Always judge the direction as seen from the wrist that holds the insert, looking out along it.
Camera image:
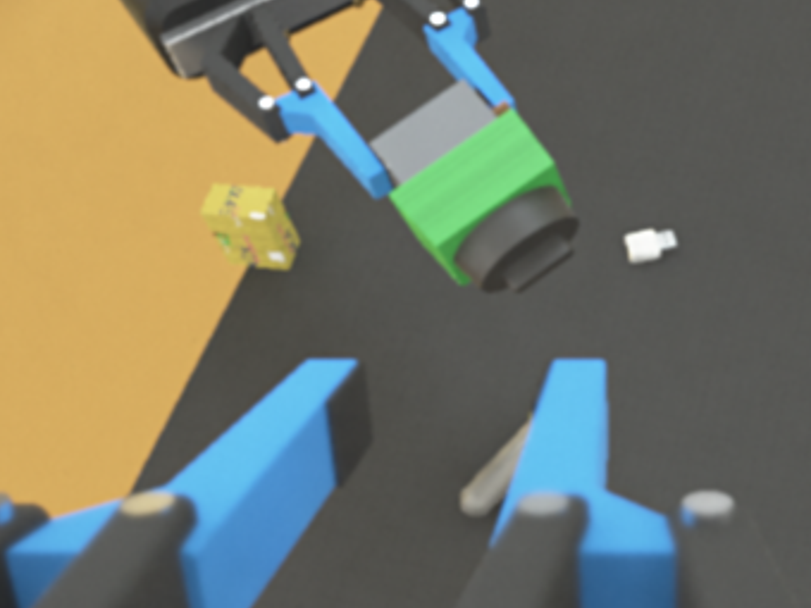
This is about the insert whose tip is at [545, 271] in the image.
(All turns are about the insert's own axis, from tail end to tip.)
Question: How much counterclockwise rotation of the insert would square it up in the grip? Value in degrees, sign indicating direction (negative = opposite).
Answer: 10
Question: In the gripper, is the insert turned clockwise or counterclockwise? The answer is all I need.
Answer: clockwise
